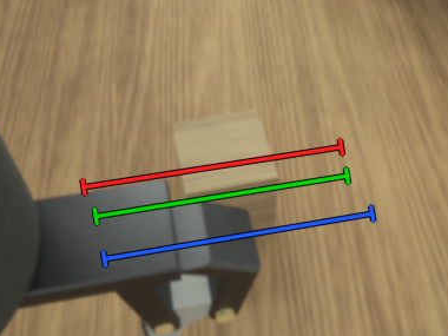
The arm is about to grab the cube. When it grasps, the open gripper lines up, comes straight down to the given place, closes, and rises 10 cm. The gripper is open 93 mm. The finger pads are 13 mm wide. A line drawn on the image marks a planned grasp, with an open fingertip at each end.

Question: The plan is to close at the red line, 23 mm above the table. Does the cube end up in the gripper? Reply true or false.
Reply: true
